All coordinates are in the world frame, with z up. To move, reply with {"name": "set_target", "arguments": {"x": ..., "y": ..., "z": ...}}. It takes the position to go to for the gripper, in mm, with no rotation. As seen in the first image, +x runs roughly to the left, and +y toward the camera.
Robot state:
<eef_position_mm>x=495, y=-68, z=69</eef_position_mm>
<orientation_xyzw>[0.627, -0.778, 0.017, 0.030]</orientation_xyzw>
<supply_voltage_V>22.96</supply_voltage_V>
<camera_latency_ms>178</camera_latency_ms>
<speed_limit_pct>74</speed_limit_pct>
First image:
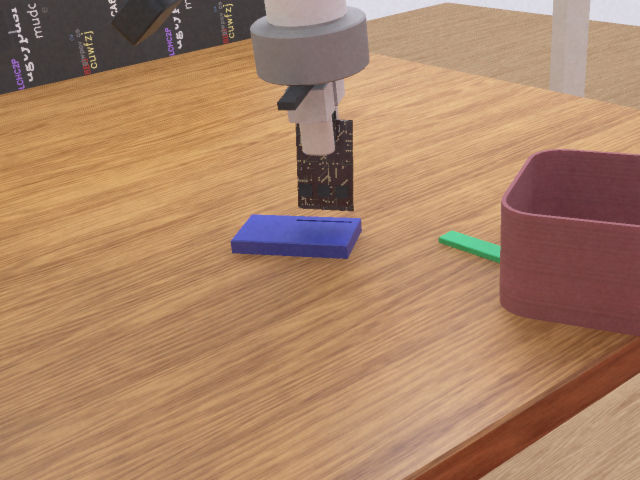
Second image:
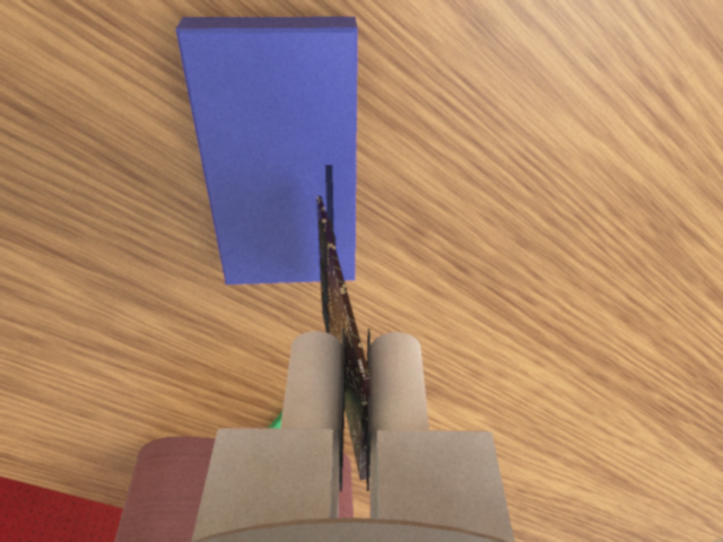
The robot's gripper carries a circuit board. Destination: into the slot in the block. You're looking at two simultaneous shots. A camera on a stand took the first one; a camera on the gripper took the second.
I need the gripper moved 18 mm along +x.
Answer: {"name": "set_target", "arguments": {"x": 513, "y": -68, "z": 69}}
